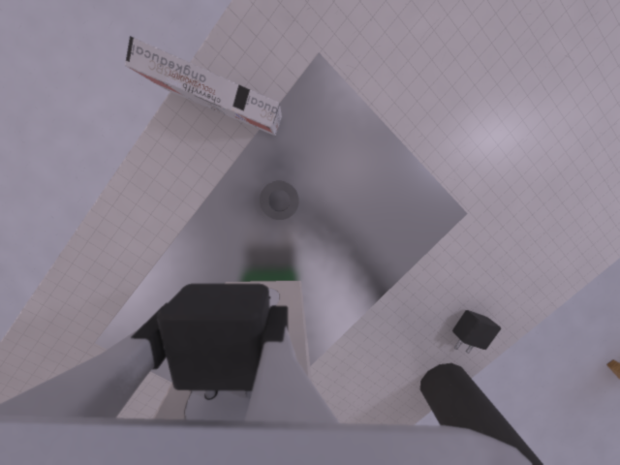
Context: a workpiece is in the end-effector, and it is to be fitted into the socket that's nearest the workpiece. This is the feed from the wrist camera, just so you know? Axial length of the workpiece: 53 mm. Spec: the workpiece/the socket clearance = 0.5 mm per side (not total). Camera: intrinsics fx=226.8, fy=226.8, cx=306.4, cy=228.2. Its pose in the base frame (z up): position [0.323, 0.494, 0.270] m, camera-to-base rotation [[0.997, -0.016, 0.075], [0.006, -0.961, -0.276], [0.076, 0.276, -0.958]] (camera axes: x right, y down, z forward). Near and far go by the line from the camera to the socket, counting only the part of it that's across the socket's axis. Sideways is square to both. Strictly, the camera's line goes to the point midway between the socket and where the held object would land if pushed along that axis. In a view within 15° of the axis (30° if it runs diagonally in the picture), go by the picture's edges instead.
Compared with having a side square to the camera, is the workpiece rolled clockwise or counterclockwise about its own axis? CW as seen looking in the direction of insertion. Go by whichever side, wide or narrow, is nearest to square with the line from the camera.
clockwise
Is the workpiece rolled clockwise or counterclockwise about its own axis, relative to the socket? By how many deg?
clockwise, 4.8°
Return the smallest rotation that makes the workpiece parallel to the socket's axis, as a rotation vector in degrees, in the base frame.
[-1, 0, -1]
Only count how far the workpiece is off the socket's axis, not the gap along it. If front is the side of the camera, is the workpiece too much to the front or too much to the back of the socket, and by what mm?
Too much to the front, 1.4 mm.
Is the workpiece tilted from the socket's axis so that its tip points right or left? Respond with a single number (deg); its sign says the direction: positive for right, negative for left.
1.6
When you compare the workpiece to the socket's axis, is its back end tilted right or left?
left
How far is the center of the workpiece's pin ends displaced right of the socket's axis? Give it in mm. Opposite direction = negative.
-0.5
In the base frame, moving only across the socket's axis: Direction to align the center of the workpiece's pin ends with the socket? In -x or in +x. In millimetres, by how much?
+x, 0.1 mm
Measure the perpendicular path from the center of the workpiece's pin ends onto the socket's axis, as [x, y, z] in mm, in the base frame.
[0.1, 0.0, -1.5]
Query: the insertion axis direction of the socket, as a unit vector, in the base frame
[-0.02, -1.00, 0.00]
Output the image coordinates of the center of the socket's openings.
[231, 392]
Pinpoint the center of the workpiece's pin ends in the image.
[230, 394]
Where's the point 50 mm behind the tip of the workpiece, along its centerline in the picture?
[218, 303]
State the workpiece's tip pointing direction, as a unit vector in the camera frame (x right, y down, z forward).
[0.00, 0.95, 0.30]
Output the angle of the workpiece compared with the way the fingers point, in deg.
88.6°
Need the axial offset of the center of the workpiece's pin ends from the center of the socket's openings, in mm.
0.4 mm
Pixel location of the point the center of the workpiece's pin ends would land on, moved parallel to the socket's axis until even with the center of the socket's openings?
[230, 395]
